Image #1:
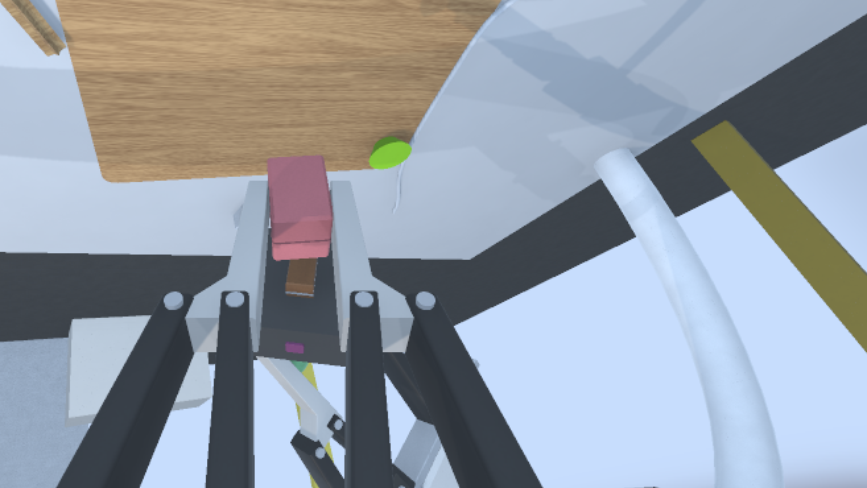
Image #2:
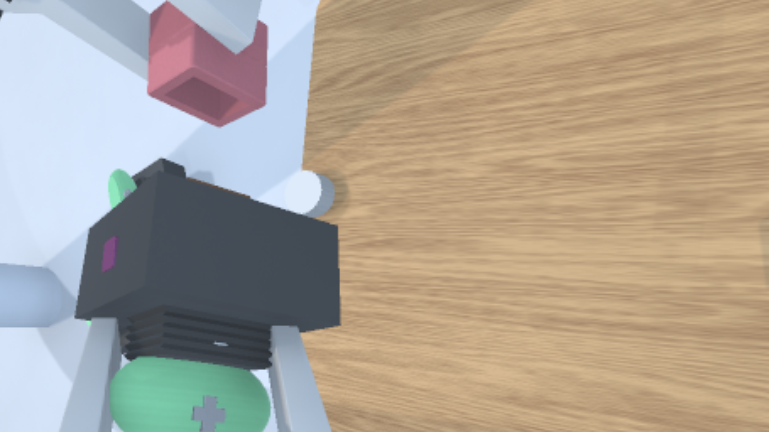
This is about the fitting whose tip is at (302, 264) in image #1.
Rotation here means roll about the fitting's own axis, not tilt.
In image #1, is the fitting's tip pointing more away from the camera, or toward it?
toward
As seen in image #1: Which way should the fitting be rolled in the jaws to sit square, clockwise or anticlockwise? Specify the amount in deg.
28.9° clockwise
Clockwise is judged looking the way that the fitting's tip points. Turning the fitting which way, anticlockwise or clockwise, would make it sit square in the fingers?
anticlockwise
